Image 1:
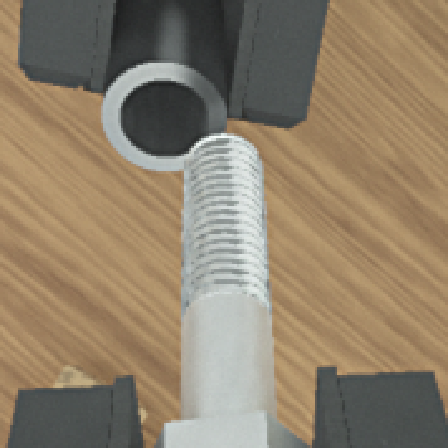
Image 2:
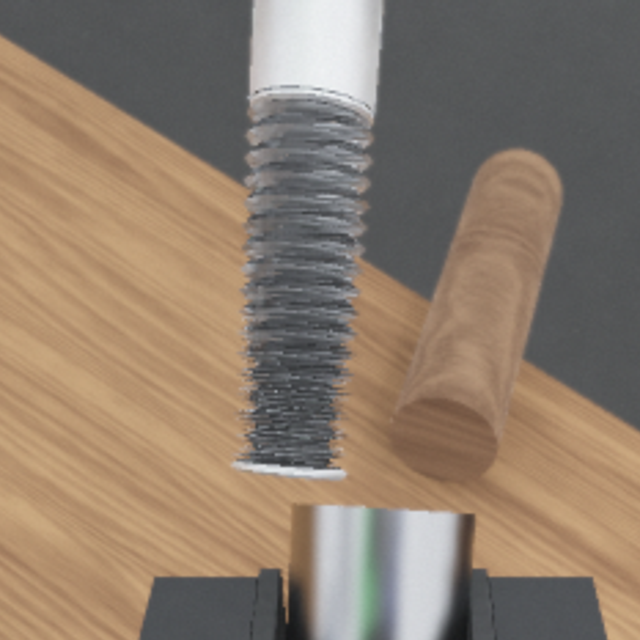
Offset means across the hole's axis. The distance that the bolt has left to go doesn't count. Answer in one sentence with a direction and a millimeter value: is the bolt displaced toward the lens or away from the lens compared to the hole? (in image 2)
It is displaced 4.0 mm away from the lens.

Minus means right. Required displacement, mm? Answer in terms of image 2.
-9.6 mm

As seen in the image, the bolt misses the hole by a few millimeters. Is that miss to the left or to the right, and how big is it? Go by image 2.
To the left, 9.6 mm

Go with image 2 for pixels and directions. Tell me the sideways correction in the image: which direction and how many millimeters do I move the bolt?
Right, 9.6 mm

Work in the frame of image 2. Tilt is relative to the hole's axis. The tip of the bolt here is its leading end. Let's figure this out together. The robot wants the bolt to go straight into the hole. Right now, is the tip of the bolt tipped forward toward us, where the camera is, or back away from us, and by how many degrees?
Back away from us, 4 degrees.
